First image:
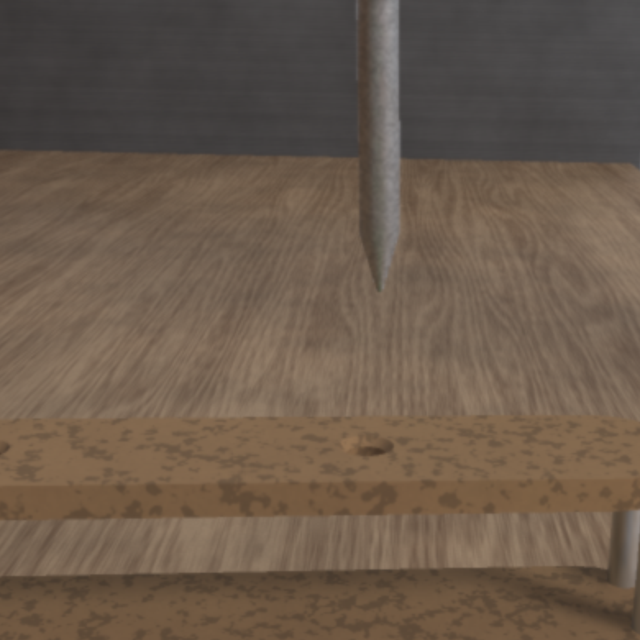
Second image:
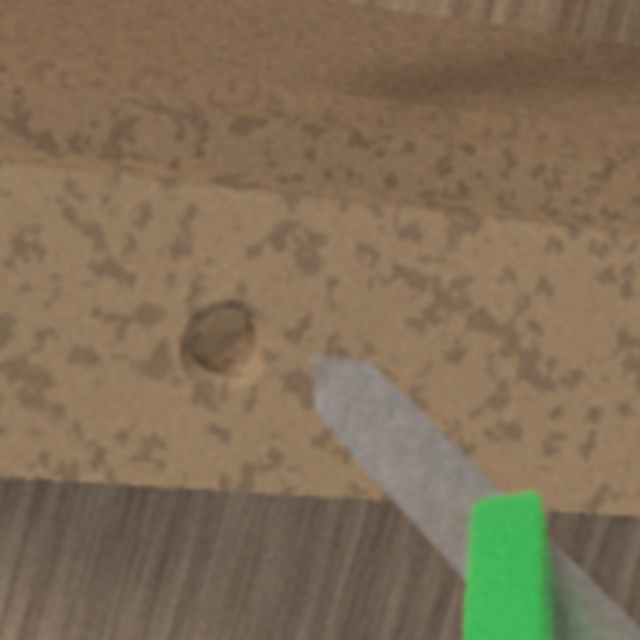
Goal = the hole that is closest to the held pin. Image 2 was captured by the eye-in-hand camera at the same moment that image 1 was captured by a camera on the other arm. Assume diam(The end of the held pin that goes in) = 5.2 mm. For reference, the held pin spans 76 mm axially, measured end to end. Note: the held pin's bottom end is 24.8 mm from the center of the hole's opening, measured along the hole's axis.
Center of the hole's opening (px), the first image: [366, 445]
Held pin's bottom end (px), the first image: [379, 291]
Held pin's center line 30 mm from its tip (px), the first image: [378, 55]
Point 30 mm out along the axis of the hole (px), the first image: [368, 240]
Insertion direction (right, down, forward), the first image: [-0.02, 0.95, 0.30]
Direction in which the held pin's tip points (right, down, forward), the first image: [0.00, 0.94, 0.34]
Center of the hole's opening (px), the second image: [227, 345]
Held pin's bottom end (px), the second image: [315, 359]
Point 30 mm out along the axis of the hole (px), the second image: [330, 491]
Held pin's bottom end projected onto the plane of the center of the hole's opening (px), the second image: [231, 253]
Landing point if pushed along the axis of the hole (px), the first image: [377, 466]
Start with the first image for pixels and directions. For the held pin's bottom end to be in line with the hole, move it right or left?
Left
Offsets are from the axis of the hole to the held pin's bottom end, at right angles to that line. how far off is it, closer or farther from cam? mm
closer, 7.8 mm
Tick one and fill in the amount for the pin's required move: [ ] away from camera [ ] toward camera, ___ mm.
Away from camera, 7.8 mm
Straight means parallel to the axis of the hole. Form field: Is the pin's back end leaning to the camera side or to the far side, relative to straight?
The back end leans 2° to the camera side.
